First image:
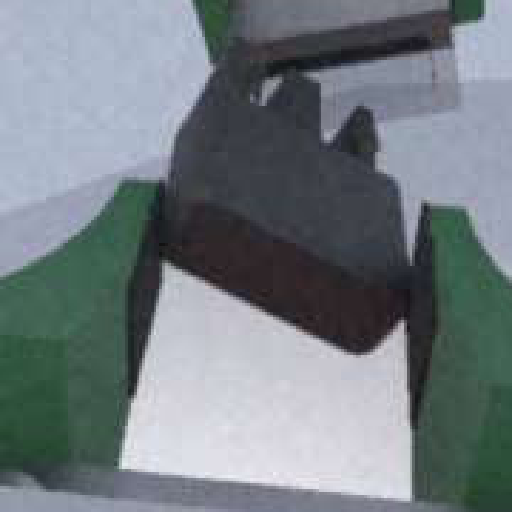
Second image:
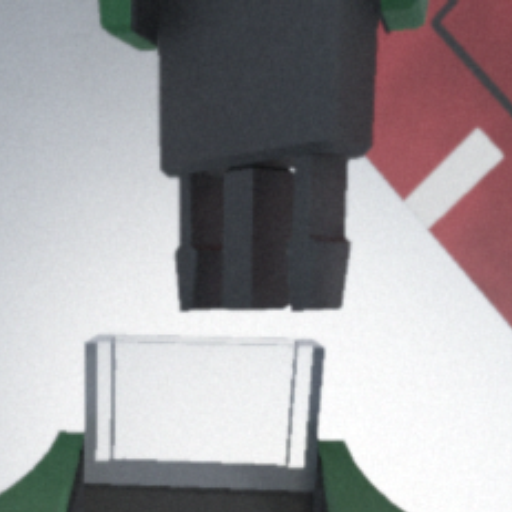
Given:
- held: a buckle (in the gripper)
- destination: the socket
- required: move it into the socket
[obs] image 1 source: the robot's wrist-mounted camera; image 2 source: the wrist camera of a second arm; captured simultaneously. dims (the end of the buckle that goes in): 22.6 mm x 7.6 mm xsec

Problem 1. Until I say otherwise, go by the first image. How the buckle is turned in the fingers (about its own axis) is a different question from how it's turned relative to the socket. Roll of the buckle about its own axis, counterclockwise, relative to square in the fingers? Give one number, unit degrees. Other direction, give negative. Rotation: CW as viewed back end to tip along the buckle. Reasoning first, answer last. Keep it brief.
Across its tip, its midline runs from [220, 58] to [356, 133]
Square in the fingers, that would run from [209, 92] to [369, 101]
So it's rolled about 28° clockwise
So: -28
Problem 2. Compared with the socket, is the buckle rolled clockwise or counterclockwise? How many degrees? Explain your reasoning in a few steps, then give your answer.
Across its tip, its midline runs from [220, 58] to [356, 133]
Matched to the socket, that would run from [211, 111] to [369, 81]
So it's rolled about 43° clockwise
So: clockwise, 43°
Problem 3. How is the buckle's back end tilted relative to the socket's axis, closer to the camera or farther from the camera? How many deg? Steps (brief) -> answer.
Tip at [289, 96]
30 mm back along its center line: [286, 229]
If it were straight, that would be at [273, 226]
The difference has a component of 2.2 px farther from the camera
At about 7.88 px/mm, that's 2.2 / 7.88 = 0.3 mm
Its back end leans asin(0.3 / 30) = 1° that way, so its tip points closer to the camera
So: farther, 1°
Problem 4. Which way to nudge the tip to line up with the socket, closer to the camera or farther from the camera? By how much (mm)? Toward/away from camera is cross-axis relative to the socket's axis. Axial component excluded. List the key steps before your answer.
The first image: tip at [289, 96], socket at [341, 79]
The second image: tip at [256, 310], socket at [204, 339]
Let g be the gap along the axis, d the offset away from the first image's camera, and s the offset to the right in the first image
s ≈ -6.4 mm
In the first image it looks 2.2 mm out along the axis: 0.44 g + 0.9 d + 0.04 s = 2.2
In the second image it looks 3.7 mm out along the axis: 1.0 g + 0.08 d + 0.02 s = 3.7
Solving: g = 3.8 mm, d = 0.9 mm
So: closer, 0.9 mm
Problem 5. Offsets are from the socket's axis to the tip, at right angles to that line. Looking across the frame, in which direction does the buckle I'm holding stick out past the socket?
To the left.
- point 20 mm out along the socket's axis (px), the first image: [337, 158]
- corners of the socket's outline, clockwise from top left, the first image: [246, 66], [429, 33], [436, 93], [259, 122]
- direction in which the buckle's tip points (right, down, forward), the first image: [0.09, -0.63, 0.77]
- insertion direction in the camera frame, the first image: [0.14, -0.62, 0.77]
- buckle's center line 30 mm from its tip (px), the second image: [261, 43]
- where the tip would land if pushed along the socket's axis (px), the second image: [255, 341]
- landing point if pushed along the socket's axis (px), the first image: [291, 83]
